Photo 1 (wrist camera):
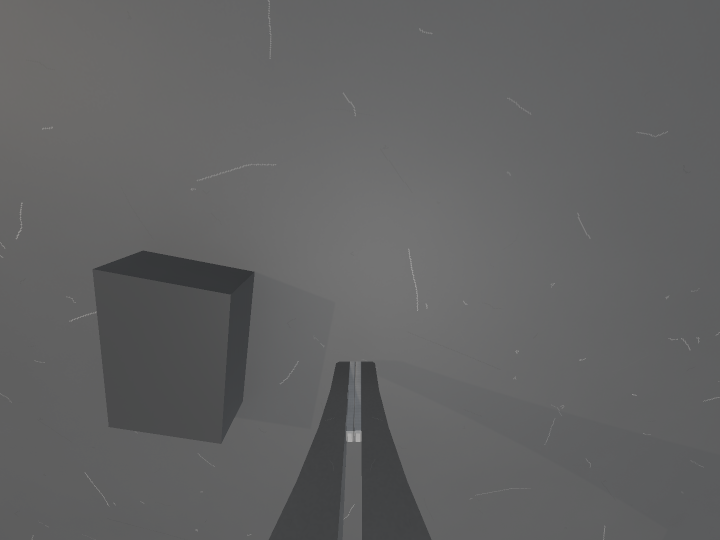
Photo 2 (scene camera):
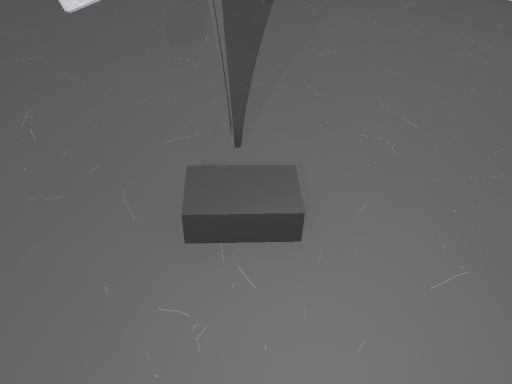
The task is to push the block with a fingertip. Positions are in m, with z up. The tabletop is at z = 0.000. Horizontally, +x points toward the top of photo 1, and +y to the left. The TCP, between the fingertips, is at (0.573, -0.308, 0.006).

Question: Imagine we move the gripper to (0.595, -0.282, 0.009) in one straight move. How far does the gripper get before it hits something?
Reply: All the way
